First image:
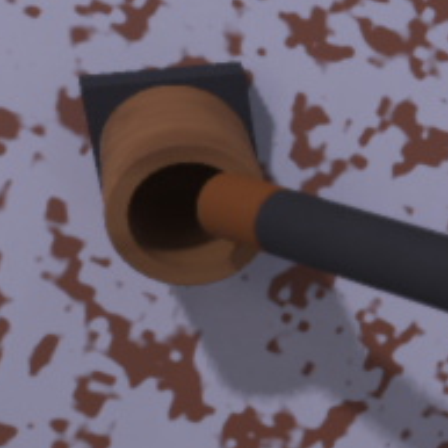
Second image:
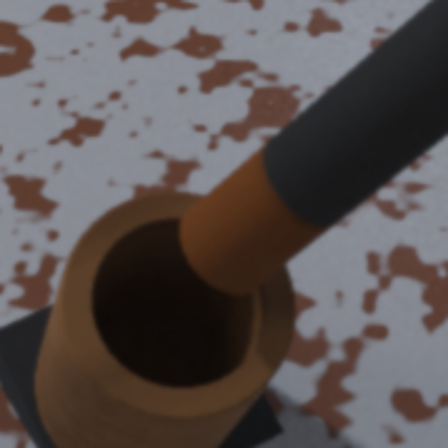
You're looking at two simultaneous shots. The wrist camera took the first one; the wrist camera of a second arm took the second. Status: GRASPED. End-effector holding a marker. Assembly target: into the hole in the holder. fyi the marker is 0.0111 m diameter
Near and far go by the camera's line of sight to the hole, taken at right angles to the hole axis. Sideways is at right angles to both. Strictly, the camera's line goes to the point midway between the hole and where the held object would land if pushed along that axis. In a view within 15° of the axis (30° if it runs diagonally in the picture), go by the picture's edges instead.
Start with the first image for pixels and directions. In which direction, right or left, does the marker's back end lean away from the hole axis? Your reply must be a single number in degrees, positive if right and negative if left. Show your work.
Leading end at [222, 203]
30 mm back along its center line: [348, 242]
If it were straight, that would be at [241, 274]
The difference has a component of 113.2 px right
At about 6.96 px/mm, that's 113.2 / 6.96 = 16.3 mm
Its back end leans asin(16.3 / 30) = 33° that way, so its leading end points left
So: 33
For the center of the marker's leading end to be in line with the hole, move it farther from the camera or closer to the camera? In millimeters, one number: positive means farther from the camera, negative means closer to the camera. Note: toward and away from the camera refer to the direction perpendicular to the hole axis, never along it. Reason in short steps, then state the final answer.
The first image: leading end at [222, 203], hole at [190, 216]
The second image: leading end at [215, 254], hole at [179, 301]
Let g be the gap along the axis, d the offset away from the first image's camera, and s the offset to the right in the first image
s ≈ 5.3 mm
In the first image it looks -1.2 mm out along the axis: 0.36 g + 0.93 d - 0.03 s = -1.2
In the second image it looks 6.2 mm out along the axis: 0.34 g - 0.52 d + 0.79 s = 6.2
Solving: g = 2.6 mm, d = -2.1 mm
So: 2.1
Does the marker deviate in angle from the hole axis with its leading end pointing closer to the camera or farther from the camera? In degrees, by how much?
closer, 1°
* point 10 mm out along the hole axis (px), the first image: [194, 238]
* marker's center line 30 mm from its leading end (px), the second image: [402, 98]
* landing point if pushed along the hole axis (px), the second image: [211, 262]
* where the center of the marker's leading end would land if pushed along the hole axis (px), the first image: [221, 198]
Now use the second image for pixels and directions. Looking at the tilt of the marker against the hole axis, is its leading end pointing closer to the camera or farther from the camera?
closer
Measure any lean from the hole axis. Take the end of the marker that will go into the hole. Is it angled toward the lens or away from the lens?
Toward the lens
